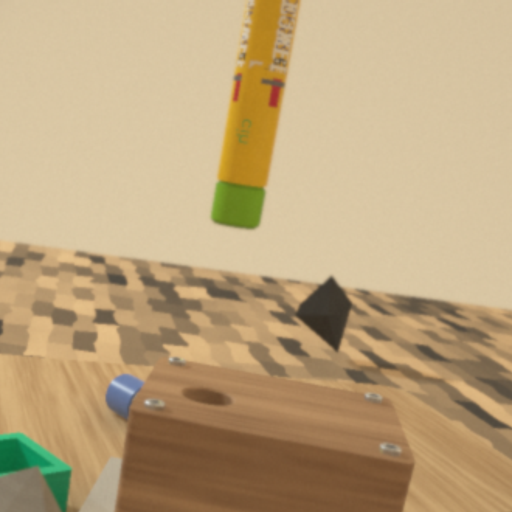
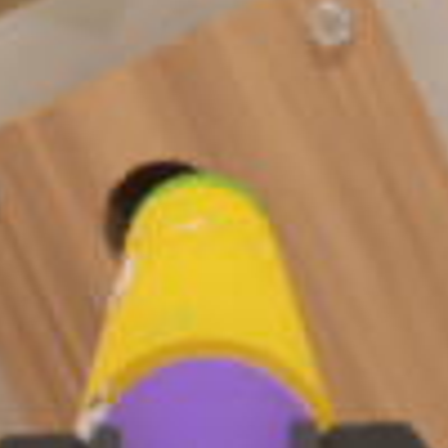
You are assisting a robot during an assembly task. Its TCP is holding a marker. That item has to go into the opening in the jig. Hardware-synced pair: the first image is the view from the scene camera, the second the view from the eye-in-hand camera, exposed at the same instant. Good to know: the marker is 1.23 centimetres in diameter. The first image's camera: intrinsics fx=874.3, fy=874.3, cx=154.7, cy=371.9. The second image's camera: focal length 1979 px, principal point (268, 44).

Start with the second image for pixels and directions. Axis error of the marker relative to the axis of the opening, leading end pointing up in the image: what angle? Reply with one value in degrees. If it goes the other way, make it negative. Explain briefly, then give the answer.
Leading end at (199, 245)
50 mm back along its center line: (202, 349)
If it were straight, that would be at (202, 349)
The difference has a component of 0.0 px up in the image
At about 16.46 px/mm, that's 0.0 / 16.46 = 0.0 mm
Its tail end leans asin(0.0 / 50) = 0° that way
Answer: 0
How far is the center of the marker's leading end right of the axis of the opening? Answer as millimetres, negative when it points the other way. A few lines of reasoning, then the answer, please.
Leading end at (199, 245), opening at (165, 223)
Gap along the axis ≈ 42.9 mm
Pushed straight in, it lands at (198, 194)
Its miss has a component of 33.5 px right
Scale that way ≈ 9.32 px/mm
Offset = 33.5 / 9.32 = 3.6 mm
Answer: +3.6
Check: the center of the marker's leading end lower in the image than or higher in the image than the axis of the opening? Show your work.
Leading end at (199, 245), opening at (165, 223)
Gap along the axis ≈ 42.9 mm
Pushed straight in, it lands at (198, 194)
Its miss has a component of 28.0 px up in the image
Scale that way ≈ 9.29 px/mm
Offset = 28.0 / 9.29 = 3.0 mm
Answer: higher
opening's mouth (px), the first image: (208, 396)
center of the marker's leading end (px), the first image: (234, 225)
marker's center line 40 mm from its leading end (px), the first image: (264, 54)
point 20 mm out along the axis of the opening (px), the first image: (221, 319)
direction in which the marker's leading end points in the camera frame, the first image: [-0.15, 0.95, 0.27]
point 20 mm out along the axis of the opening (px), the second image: (162, 246)
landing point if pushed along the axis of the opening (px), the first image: (205, 390)
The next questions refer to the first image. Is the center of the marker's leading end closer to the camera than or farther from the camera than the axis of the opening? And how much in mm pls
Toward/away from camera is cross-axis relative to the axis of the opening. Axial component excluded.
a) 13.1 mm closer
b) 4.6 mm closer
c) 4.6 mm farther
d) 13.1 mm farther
c
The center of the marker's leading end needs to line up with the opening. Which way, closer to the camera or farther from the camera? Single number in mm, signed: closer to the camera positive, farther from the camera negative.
+4.6
